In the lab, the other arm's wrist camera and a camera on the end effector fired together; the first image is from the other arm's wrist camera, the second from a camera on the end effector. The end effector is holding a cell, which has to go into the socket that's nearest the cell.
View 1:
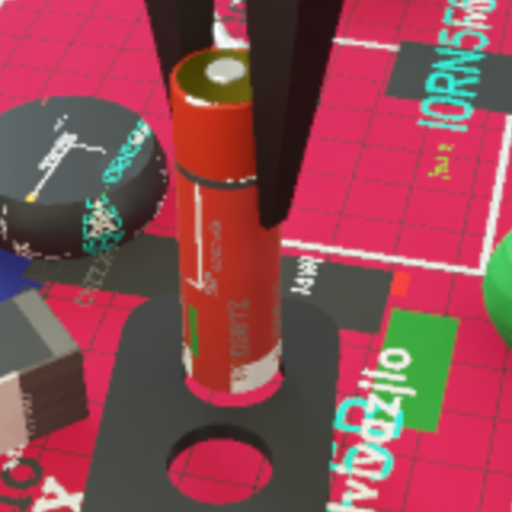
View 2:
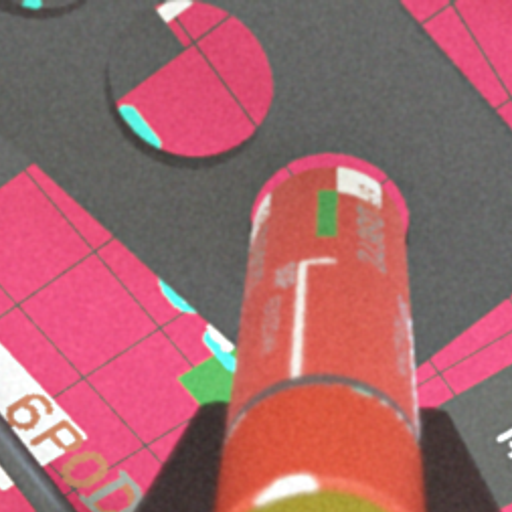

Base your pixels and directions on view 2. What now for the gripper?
It's lined up and straight, so slide it straight in.
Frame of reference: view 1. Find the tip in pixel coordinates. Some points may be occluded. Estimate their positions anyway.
(232, 360)
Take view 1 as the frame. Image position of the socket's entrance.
(233, 370)
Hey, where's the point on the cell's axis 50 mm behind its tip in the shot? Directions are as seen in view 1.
(227, 148)
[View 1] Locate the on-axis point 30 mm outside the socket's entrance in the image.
(232, 251)
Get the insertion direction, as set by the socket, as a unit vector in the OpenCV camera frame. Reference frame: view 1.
[0.00, 0.75, 0.66]
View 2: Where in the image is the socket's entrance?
(329, 230)
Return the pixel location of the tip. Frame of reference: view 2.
(328, 238)
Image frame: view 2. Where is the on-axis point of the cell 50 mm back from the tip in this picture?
(321, 470)
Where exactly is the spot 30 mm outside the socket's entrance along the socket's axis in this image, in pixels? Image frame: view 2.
(325, 351)
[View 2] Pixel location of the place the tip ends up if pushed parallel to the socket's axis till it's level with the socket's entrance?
(328, 227)
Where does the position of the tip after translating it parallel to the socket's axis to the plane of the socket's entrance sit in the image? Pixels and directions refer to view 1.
(232, 372)
